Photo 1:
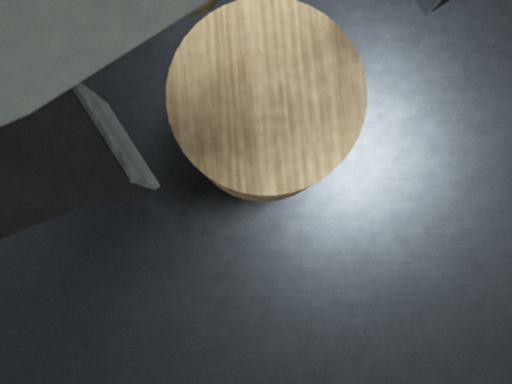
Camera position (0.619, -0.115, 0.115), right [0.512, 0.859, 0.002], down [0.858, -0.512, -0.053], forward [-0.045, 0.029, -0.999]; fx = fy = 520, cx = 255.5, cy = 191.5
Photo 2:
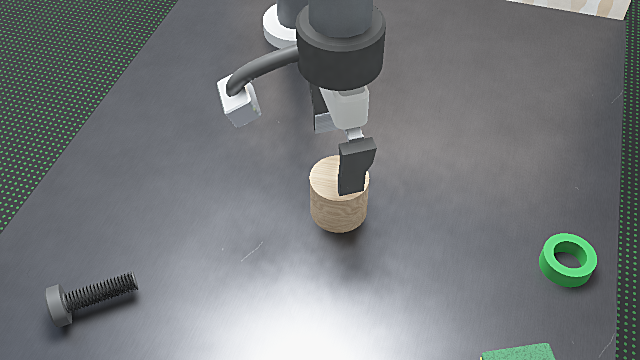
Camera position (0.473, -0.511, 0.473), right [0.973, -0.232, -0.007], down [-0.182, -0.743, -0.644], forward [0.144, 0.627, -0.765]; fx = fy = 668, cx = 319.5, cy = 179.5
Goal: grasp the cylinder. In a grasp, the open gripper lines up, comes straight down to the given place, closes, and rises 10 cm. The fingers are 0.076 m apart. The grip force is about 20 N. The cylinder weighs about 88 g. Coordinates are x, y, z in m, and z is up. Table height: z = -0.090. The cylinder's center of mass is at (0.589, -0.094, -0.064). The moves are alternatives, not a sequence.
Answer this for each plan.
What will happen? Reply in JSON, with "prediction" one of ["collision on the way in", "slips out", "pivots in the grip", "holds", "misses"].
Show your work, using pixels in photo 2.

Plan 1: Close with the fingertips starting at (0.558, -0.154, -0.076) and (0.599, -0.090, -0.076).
Open fingertips: (323, 254) and (346, 197)
Their height above the table: 0.014 m
Way in: a finger hits the cylinder at (337, 170).
Answer: {"prediction": "collision on the way in"}

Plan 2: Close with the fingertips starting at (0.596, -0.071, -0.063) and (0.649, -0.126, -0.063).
Open fingertips: (340, 176) and (403, 206)
Their height above the table: 0.027 m
Way in: a finger hits the cylinder at (342, 155).
Answer: {"prediction": "collision on the way in"}
